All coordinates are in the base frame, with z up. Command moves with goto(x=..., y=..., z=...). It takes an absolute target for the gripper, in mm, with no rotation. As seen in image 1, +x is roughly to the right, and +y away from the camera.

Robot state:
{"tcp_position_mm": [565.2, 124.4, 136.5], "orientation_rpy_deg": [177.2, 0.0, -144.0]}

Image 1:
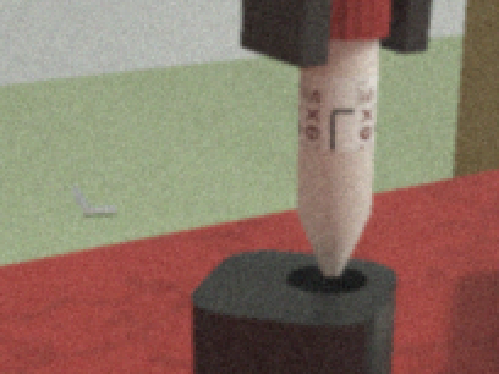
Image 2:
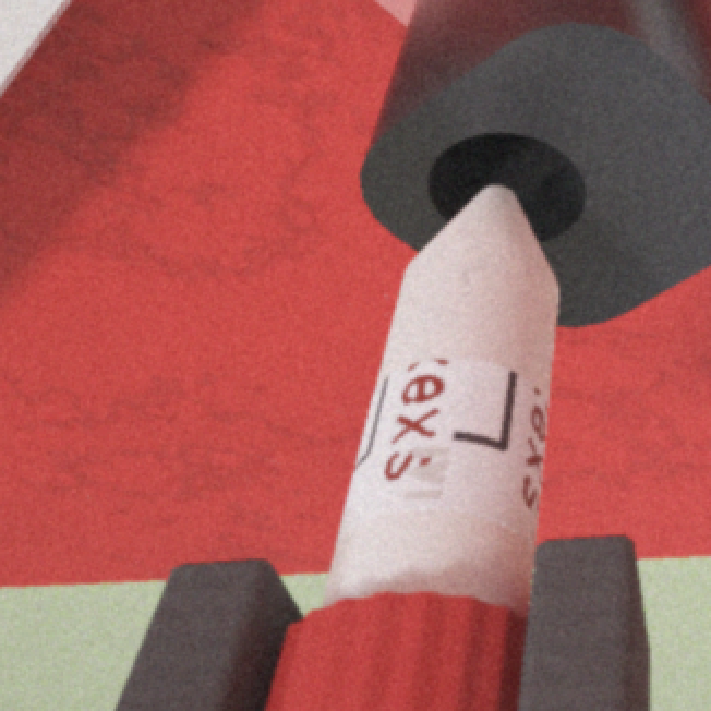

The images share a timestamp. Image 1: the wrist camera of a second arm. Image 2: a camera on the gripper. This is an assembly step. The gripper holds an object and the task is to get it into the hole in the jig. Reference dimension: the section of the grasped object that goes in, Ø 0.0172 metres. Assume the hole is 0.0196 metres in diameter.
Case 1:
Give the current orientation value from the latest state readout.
[177.2, 0.0, -144.0]
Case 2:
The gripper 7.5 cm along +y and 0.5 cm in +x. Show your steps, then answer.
Now at [565.2, 124.4, 136.5]
Move by [5.0, 75.0, 0.0]
x: 565.2 + 5.0 = 570.2
y: 124.4 + 75.0 = 199.4
z: 136.5 + 0.0 = 136.5
So: goto(x=570.2, y=199.4, z=136.5)
